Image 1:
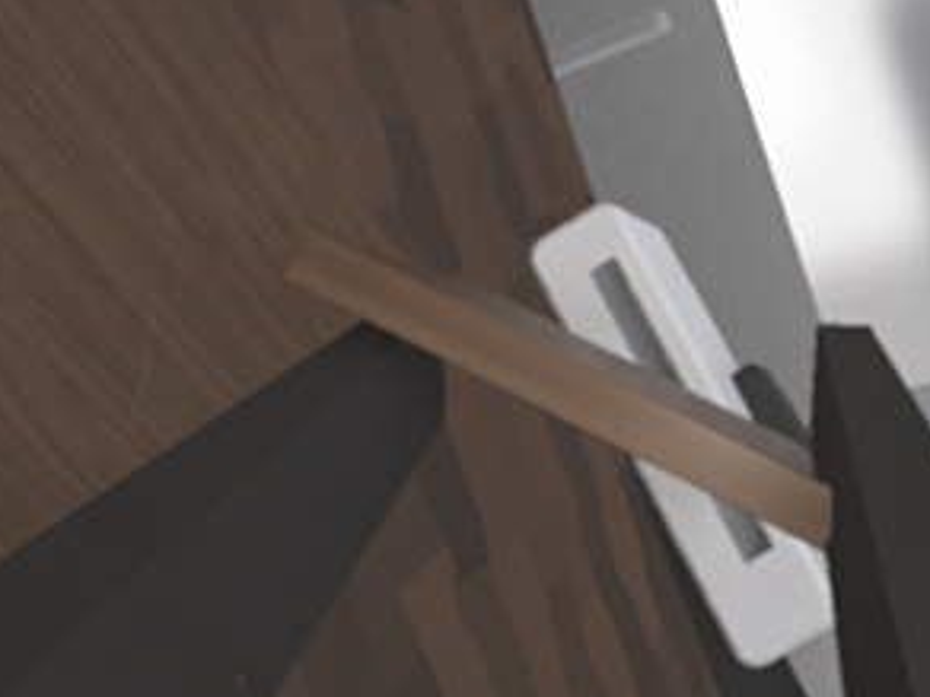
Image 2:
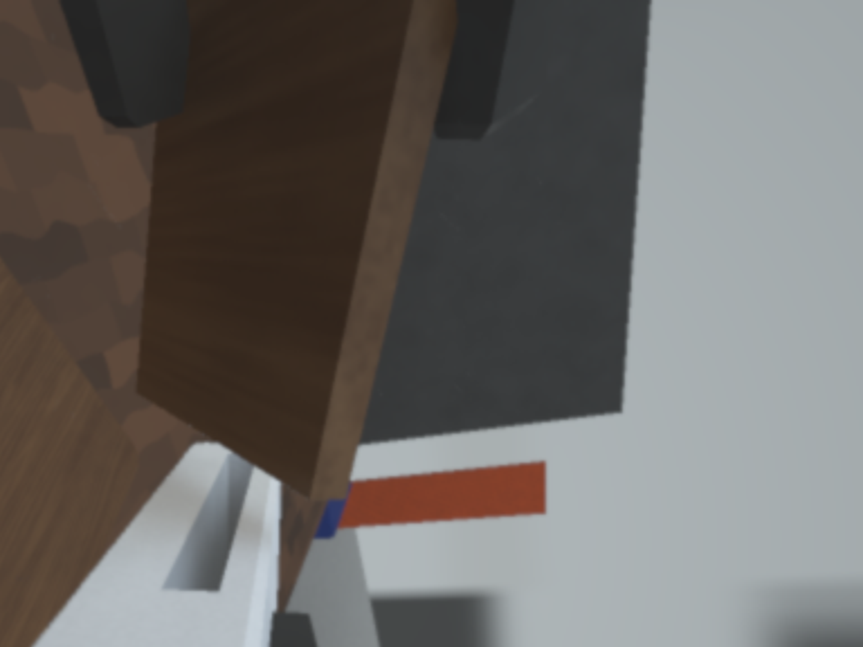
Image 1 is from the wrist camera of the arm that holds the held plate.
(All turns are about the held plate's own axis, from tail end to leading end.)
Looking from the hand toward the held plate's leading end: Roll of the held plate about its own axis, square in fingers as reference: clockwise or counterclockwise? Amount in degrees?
clockwise, 24°

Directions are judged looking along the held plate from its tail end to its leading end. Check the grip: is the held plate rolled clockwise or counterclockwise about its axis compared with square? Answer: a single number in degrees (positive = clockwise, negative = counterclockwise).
24

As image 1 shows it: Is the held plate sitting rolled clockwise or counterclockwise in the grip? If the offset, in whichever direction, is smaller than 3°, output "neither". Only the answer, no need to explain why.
clockwise

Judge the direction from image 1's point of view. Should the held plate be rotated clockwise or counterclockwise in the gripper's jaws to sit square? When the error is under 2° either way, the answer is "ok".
counterclockwise
